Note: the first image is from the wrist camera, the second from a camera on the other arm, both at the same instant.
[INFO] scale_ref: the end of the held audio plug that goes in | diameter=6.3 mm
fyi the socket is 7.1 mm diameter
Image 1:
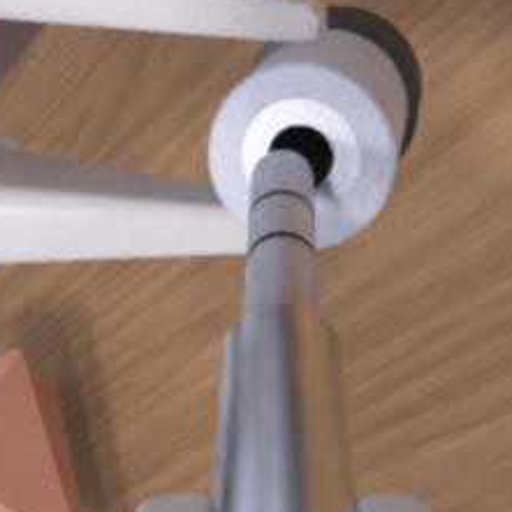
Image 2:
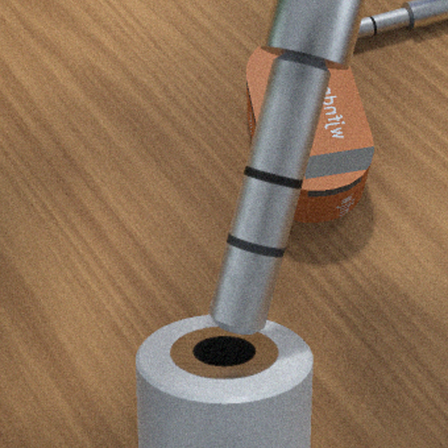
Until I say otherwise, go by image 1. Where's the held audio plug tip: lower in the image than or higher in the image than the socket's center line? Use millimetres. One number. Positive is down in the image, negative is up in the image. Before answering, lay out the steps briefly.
Tip at [281, 174], socket at [300, 157]
Gap along the axis ≈ 3.7 mm
Pushed straight in, it lands at [286, 166]
Its miss has a component of 9.5 px down in the image
Scale that way ≈ 9.46 px/mm
Offset = 9.5 / 9.46 = 1.0 mm
Final answer: 1.0

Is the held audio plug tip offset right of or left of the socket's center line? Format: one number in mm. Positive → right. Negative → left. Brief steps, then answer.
Tip at [281, 174], socket at [300, 157]
Gap along the axis ≈ 3.7 mm
Pushed straight in, it lands at [286, 166]
Its miss has a component of 14.3 px left
Scale that way ≈ 9.46 px/mm
Offset = 14.3 / 9.46 = 1.5 mm
Final answer: -1.5

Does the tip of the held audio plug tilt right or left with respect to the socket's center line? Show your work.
Tip at [281, 174]
30 mm back along its center line: [282, 356]
If it were straight, that would be at [227, 262]
The difference has a component of 52.4 px right
At about 12.65 px/mm, that's 52.4 / 12.65 = 4.1 mm
Its tail end leans asin(4.1 / 30) = 8° that way, so its tip points left
Final answer: left

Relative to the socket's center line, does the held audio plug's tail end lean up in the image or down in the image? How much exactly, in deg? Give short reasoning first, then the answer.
Tip at [281, 174]
30 mm back along its center line: [282, 356]
If it were straight, that would be at [227, 262]
The difference has a component of 96.9 px down in the image
At about 12.63 px/mm, that's 96.9 / 12.63 = 7.7 mm
Its tail end leans asin(7.7 / 30) = 15° that way, so its tip points up in the image
Final answer: 15° down
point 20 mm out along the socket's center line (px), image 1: [272, 205]
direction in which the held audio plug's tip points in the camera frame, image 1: [0.01, -0.29, 0.96]
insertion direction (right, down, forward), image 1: [0.16, -0.04, 0.99]
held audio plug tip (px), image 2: [234, 327]
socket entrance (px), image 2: [224, 351]
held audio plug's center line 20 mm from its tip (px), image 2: [280, 149]
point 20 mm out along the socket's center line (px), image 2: [224, 178]
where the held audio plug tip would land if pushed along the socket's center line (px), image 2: [234, 357]
